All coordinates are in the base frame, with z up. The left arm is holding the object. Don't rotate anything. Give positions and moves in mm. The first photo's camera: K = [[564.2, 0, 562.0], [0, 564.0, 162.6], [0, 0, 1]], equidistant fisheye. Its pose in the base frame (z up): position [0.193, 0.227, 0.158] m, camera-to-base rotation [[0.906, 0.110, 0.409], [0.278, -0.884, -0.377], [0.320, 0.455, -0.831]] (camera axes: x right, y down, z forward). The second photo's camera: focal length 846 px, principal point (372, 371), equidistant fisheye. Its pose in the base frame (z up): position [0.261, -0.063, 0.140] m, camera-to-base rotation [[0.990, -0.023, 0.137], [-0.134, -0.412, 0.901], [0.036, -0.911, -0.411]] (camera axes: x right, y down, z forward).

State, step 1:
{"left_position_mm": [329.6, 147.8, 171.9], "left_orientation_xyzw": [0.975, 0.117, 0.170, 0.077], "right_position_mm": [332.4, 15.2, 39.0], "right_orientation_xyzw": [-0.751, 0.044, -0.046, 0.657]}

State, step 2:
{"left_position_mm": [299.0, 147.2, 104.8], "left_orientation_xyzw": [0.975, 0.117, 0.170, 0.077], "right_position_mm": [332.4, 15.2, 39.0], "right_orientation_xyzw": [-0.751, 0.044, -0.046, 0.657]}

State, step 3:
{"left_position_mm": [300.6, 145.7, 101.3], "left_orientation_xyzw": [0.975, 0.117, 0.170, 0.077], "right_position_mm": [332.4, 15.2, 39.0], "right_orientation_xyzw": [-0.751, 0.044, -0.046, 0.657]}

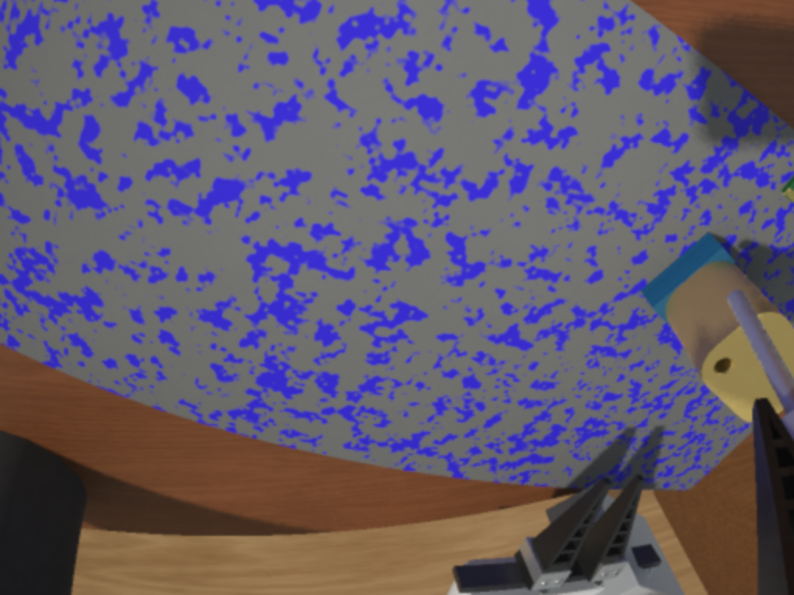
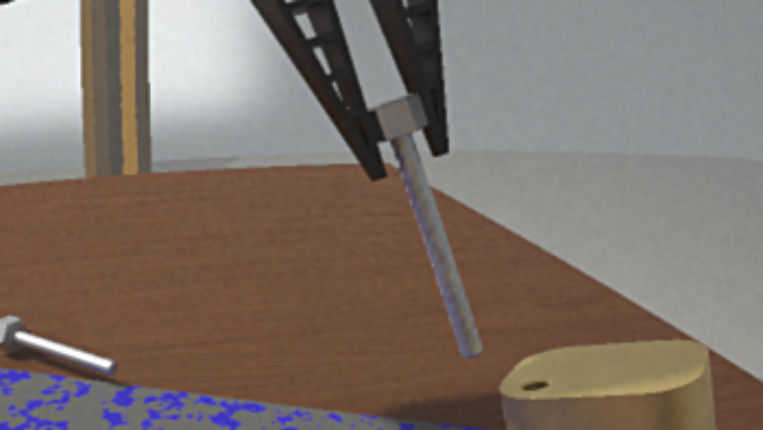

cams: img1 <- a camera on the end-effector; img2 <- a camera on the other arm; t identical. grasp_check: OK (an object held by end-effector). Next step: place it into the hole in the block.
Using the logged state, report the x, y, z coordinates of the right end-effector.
[332.4, 15.2, 39.0]
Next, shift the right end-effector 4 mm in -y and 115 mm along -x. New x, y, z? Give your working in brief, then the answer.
Now at [332.4, 15.2, 39.0]
Move by [-115.0, -4.0, 0.0]
x: 332.4 - 115.0 = 217.4
y: 15.2 - 4.0 = 11.2
z: 39.0 + 0.0 = 39.0
Answer: [217.4, 11.2, 39.0]
